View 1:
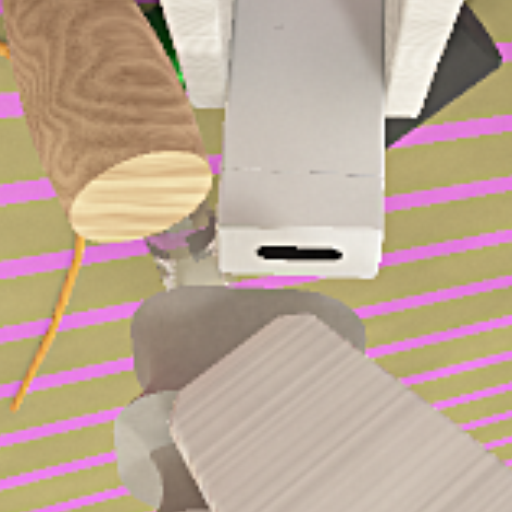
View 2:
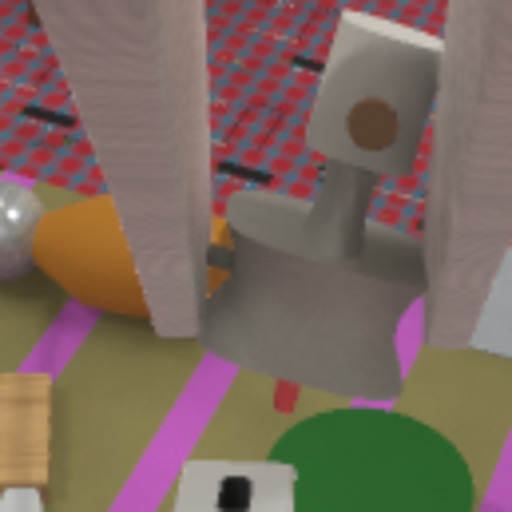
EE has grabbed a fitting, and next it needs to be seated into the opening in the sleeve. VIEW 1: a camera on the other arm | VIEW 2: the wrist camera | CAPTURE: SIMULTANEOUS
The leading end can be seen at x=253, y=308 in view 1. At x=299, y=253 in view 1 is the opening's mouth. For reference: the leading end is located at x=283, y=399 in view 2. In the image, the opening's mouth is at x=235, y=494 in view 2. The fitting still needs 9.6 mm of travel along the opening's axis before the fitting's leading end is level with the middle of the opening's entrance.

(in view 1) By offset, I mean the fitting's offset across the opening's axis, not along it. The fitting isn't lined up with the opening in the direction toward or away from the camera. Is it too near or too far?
Too near

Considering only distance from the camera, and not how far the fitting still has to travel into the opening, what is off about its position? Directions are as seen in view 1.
It is too close to the camera

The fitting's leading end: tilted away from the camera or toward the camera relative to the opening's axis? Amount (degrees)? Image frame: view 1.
away, 14.0 degrees

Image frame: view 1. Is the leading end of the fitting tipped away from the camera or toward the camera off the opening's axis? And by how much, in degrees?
away, 14.0 degrees

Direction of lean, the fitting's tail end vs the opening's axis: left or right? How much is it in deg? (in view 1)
left, 0.8 degrees
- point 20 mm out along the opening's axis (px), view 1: x=292, y=412
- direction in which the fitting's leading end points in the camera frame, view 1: [0.00, -0.71, 0.71]
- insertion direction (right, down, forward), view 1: [0.01, -0.86, 0.51]
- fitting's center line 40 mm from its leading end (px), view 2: x=388, y=51
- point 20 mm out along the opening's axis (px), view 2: x=238, y=322
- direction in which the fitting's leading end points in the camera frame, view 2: [-0.30, 0.90, 0.32]
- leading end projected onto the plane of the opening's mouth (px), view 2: x=281, y=478
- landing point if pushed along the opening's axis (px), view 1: x=257, y=233

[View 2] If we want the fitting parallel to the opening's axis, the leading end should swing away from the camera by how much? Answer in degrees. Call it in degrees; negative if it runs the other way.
0.0
